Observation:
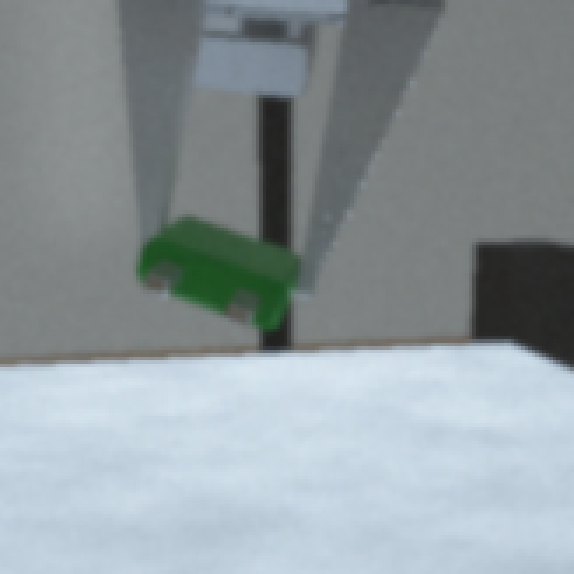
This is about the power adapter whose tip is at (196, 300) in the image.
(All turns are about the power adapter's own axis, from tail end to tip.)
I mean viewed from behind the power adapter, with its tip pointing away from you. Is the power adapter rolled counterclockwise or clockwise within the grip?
Counterclockwise
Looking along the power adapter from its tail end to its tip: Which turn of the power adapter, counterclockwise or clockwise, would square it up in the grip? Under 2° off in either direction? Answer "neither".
Clockwise
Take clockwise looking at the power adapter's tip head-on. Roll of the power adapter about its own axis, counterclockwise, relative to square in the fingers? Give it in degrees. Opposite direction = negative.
-13
